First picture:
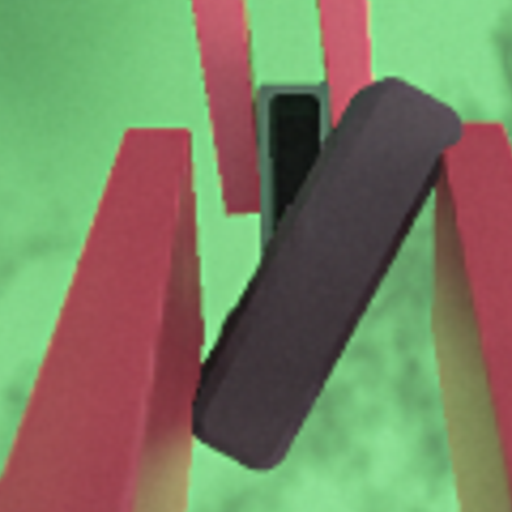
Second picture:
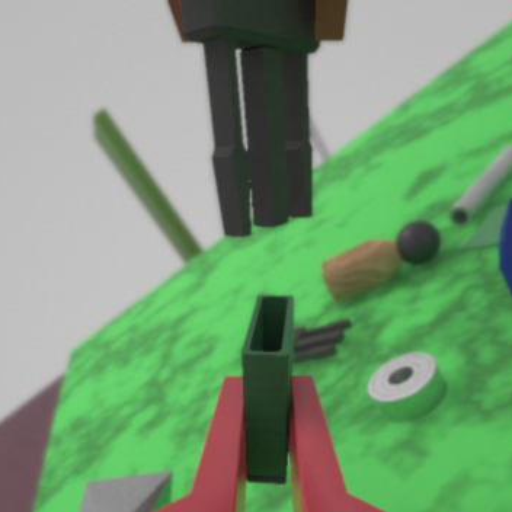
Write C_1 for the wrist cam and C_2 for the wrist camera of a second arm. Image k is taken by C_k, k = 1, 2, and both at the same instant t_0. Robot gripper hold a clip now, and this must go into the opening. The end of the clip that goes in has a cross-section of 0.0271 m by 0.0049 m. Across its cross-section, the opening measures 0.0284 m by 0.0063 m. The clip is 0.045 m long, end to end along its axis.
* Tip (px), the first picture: [295, 239]
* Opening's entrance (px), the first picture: [296, 210]
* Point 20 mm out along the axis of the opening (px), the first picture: [294, 204]
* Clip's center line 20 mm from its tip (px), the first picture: [306, 251]
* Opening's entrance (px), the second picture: [270, 321]
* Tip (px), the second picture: [271, 225]
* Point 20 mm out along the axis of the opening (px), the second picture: [270, 225]
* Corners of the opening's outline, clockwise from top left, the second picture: [262, 296], [288, 297], [281, 352], [248, 351]
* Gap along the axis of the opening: 19.1 mm
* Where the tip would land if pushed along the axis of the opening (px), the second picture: [272, 314]
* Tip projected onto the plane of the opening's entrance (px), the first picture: [297, 241]

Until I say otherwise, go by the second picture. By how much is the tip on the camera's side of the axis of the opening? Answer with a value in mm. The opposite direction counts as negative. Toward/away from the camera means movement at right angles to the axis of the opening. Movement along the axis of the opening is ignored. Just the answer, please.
-3.7

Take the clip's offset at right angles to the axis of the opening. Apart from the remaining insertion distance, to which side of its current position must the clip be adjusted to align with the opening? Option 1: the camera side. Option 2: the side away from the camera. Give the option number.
1

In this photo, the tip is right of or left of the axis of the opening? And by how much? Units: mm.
0.3 mm right

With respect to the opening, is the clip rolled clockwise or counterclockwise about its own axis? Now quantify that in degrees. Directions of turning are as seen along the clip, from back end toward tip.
30° clockwise

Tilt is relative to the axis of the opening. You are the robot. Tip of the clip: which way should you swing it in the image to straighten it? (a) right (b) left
b

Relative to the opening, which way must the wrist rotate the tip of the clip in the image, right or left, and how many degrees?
Left, 4 degrees

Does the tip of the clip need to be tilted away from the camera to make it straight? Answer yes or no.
yes

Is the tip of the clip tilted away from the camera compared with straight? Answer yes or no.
no

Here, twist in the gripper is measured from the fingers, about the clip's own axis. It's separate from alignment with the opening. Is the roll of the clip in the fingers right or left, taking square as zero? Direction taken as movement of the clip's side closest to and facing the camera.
Left
